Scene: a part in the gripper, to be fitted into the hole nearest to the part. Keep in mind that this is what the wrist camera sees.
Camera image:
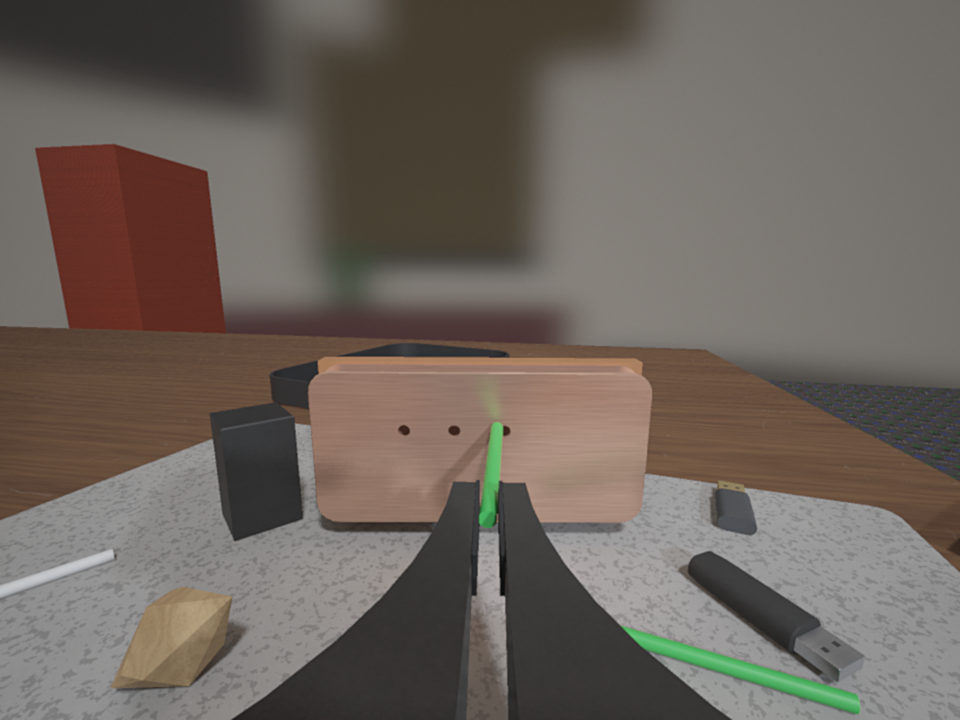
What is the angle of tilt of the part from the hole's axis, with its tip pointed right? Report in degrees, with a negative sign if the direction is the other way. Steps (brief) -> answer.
Tip at (496, 427)
50 mm back along its center line: (491, 482)
If it were straight, that would be at (503, 486)
The difference has a component of 11.5 px left
At about 3.46 px/mm, that's 11.5 / 3.46 = 3.3 mm
Its tail end leans asin(3.3 / 50) = 4° that way, so its tip points right
Answer: 4
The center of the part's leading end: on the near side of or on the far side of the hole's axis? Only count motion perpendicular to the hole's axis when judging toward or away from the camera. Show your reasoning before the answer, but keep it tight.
Tip at (496, 427), hole at (504, 431)
Gap along the axis ≈ 2.7 mm
Pushed straight in, it lands at (496, 425)
Its miss has a component of 6.9 px to the near side
Scale that way ≈ 2.34 px/mm
Offset = 6.9 / 2.34 = 2.9 mm
Answer: near side
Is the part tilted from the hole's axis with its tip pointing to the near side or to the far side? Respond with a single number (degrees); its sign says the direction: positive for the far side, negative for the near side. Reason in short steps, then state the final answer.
If it were straight, the part would be seen about 20° from end-on
It's seen about 18° from end-on
Its tail end leans 20 - 18 = 2° to the near side, so its tip points to the far side
Answer: 2
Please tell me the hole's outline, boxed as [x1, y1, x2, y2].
[498, 425, 510, 437]
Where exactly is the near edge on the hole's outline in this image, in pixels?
(503, 425)
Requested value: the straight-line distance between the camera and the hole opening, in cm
18.2 cm
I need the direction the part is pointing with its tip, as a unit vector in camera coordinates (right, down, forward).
[0.06, -0.19, 0.98]
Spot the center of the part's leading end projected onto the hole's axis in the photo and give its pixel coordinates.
(504, 433)
